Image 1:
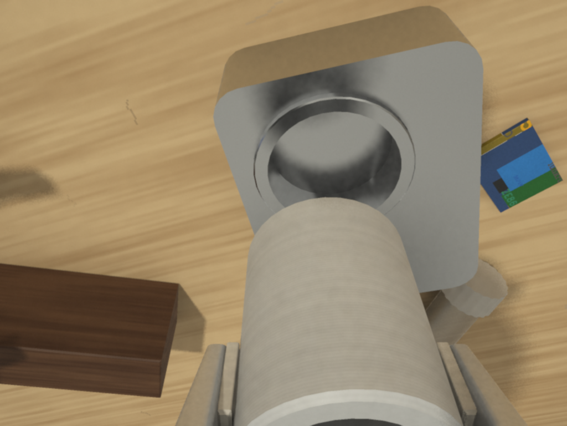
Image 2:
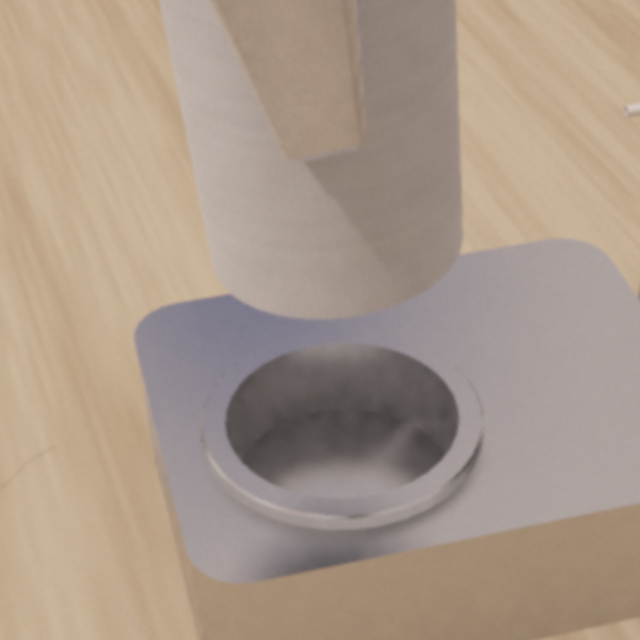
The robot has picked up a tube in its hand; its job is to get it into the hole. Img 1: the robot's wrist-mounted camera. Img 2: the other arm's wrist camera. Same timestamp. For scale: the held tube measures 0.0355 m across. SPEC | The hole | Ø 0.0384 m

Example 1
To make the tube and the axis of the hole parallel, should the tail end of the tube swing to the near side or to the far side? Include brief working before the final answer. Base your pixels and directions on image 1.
Leading end at (325, 262)
30 mm back along its center line: (338, 373)
If it were straight, that would be at (336, 380)
The difference has a component of 6.8 px to the near side
At about 3.15 px/mm, that's 6.8 / 3.15 = 2.2 mm
Its tail end leans asin(2.2 / 30) = 4° that way, so its leading end points to the far side
Answer: far side
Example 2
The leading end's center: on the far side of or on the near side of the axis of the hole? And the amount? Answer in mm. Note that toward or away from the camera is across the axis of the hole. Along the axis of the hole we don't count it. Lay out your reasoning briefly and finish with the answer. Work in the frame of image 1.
Image 1: leading end at (325, 262), hole at (334, 172)
Image 2: leading end at (336, 241), hole at (342, 416)
Let g be the gap along the axis, d the offset away from image 1's camera, and s the offset to the right in image 1
s ≈ -4.9 mm
In image 1 it looks 20.0 mm out along the axis: 0.57 g + 0.82 d + 0.03 s = 20.0
In image 2 it looks -0.1 mm across the axis (right is positive): 0.99 d - 0.16 s = -0.1
Solving: g = 36.6 mm, d = -0.9 mm
Answer: near side, 0.9 mm
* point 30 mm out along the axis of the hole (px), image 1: (344, 243)
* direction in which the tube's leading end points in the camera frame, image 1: [0.00, -0.57, 0.82]
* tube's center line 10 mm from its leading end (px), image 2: (329, 178)
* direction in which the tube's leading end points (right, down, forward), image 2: [0.09, 0.67, 0.74]
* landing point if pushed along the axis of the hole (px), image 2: (342, 436)
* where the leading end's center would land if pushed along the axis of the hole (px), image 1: (316, 171)
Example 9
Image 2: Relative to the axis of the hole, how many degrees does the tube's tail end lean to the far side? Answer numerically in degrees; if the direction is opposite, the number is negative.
0
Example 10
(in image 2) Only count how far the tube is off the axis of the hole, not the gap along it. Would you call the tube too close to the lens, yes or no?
Yes
